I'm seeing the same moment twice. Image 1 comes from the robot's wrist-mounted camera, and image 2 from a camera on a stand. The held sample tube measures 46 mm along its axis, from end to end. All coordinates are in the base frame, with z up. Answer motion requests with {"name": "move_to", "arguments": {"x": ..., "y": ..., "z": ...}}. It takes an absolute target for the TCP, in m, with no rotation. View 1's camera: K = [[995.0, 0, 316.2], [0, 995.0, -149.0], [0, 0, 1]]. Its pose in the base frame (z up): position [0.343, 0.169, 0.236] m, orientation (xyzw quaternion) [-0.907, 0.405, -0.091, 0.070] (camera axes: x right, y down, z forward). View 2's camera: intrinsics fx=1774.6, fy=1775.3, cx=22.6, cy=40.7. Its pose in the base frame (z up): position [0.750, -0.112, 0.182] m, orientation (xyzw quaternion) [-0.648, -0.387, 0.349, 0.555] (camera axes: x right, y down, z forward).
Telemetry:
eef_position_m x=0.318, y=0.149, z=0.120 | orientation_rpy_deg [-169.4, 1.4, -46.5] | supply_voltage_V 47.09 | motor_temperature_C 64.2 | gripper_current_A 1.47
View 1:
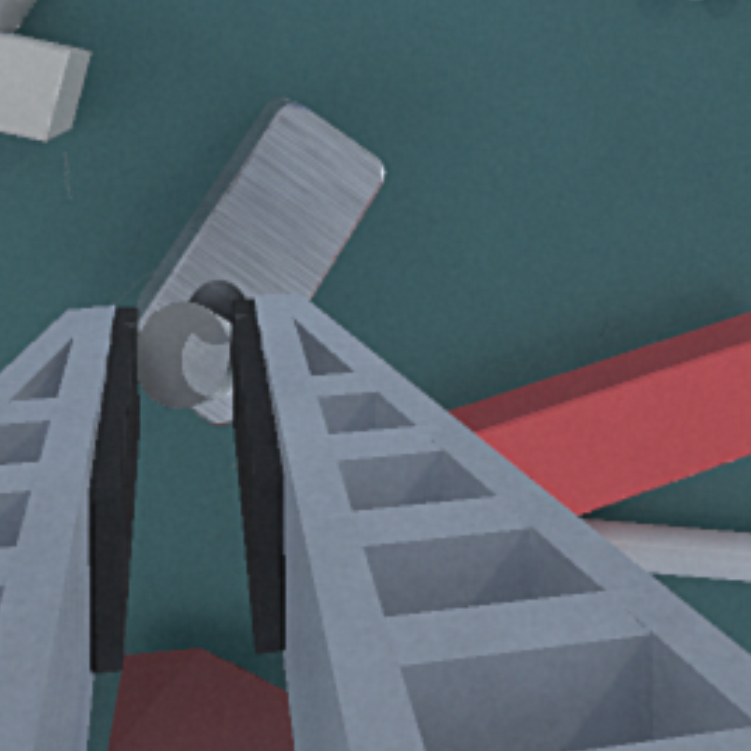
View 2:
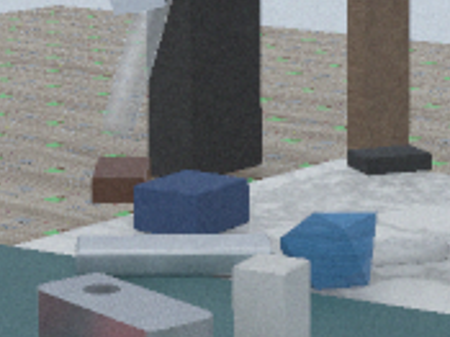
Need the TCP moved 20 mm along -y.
{"name": "move_to", "arguments": {"x": 0.318, "y": 0.129, "z": 0.120}}
